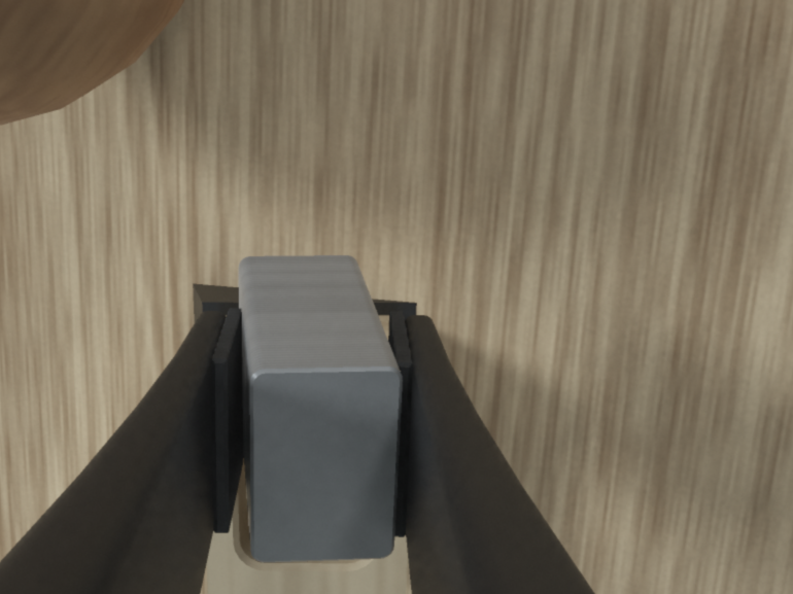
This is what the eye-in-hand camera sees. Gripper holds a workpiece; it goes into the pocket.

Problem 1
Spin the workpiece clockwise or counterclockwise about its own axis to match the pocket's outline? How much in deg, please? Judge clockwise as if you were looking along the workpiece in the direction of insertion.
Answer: 1° counterclockwise

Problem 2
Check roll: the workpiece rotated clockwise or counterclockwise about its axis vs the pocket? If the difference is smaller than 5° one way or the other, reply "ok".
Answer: ok

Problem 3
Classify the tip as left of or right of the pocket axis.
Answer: Left

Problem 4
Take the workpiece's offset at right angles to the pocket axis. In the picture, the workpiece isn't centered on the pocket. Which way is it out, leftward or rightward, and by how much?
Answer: Leftward, 2.6 mm

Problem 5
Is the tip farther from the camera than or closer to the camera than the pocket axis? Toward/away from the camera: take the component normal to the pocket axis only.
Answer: Closer

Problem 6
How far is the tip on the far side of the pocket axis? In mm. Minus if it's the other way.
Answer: -23.7

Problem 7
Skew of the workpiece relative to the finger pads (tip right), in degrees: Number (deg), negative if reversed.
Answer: -6

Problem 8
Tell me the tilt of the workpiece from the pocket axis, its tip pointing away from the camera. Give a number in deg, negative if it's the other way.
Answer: -3

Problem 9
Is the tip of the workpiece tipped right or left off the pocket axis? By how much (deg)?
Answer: 7° left

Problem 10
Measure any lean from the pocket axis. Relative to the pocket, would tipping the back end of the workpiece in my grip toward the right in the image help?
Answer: No

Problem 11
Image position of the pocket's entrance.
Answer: [305, 483]

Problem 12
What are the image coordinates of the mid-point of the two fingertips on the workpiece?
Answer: [314, 387]

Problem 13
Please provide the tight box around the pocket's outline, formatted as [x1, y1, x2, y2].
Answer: [234, 396, 375, 566]

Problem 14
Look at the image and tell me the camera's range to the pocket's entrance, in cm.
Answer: 16.1 cm

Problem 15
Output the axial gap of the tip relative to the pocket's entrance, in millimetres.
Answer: 12.1

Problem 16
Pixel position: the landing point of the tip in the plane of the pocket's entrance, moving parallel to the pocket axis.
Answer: [301, 308]

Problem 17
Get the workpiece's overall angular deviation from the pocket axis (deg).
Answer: 7
